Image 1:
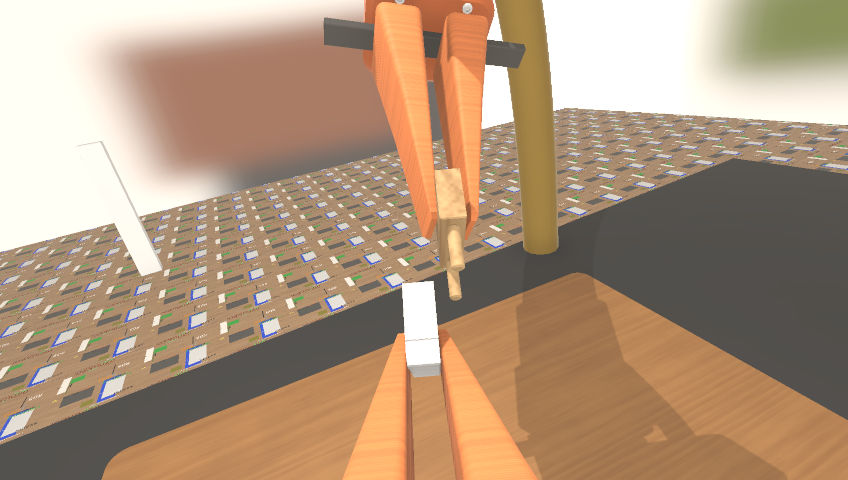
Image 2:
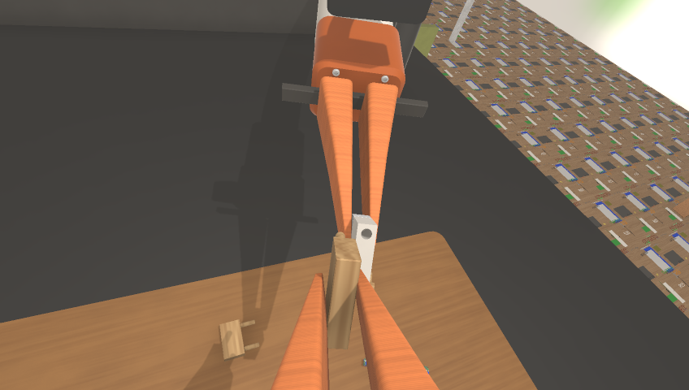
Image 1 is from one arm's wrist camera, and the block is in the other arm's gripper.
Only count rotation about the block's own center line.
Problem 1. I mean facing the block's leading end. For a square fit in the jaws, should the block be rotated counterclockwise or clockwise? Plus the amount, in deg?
clockwise, 12 degrees
